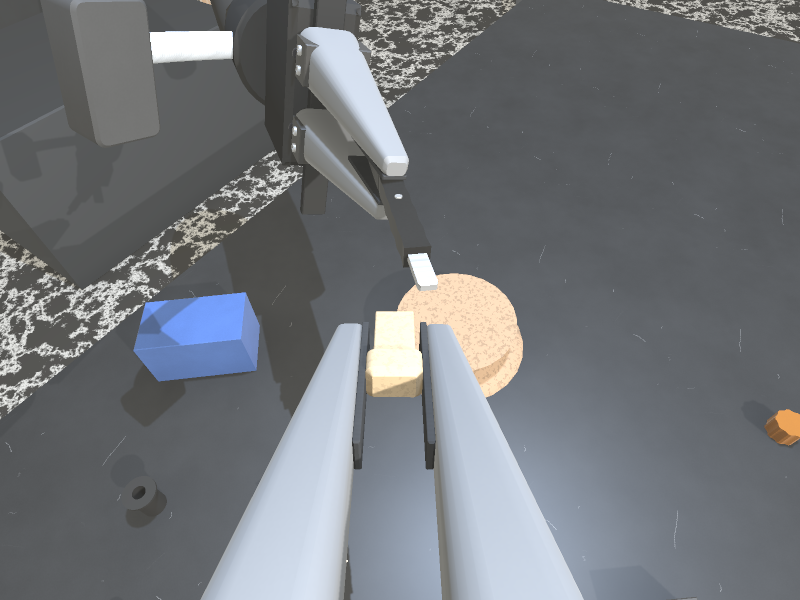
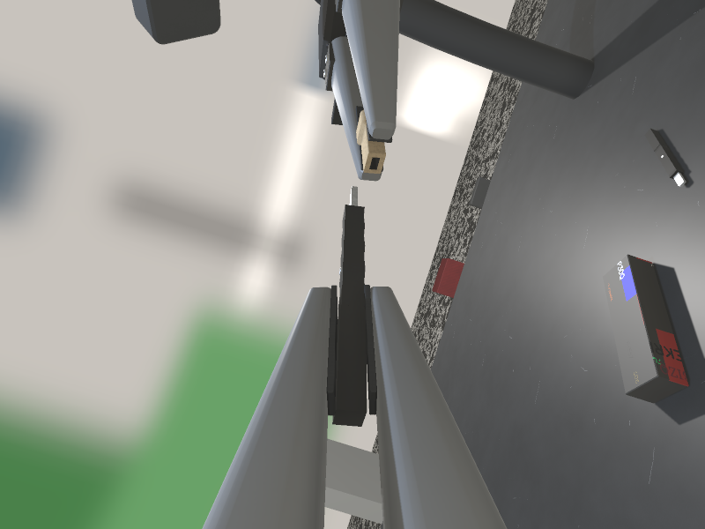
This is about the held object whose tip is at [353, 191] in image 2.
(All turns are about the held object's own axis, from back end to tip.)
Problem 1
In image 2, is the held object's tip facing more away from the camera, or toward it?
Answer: away
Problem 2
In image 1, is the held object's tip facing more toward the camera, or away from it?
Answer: toward
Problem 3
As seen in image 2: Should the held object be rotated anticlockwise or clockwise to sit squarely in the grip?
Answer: anticlockwise
